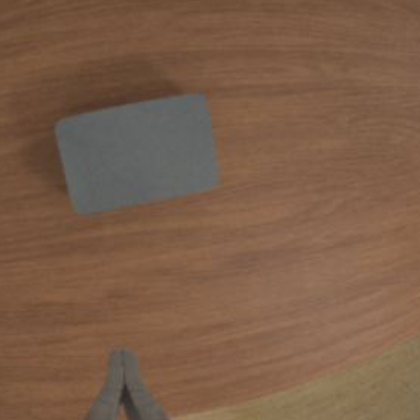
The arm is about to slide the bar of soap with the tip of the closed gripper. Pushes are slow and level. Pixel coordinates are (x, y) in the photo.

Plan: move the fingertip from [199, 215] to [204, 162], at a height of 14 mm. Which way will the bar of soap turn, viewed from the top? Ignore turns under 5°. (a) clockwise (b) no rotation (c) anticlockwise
c
